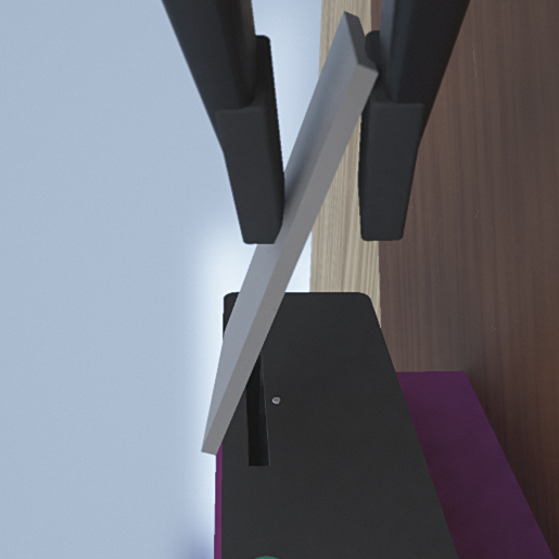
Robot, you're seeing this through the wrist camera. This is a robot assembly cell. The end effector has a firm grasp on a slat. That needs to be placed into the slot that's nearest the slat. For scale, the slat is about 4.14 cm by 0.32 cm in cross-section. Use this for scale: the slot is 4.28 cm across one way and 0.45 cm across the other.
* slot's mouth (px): (255, 401)
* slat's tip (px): (220, 387)
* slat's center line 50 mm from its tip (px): (292, 203)
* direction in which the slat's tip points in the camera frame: [-0.35, 0.75, 0.55]

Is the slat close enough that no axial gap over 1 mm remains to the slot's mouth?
no
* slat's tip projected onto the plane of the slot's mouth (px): (220, 424)
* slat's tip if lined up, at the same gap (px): (257, 365)

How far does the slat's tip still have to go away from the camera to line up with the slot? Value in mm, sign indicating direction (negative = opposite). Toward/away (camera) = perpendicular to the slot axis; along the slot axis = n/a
8.1

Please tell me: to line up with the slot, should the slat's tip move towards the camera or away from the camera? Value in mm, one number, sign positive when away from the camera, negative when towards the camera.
8.1

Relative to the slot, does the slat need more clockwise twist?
No.

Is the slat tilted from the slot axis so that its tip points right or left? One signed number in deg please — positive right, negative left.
-17

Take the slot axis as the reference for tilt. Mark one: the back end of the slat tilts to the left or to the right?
right

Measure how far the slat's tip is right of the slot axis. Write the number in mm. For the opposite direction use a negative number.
-8.8
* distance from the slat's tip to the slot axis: 11.9 mm
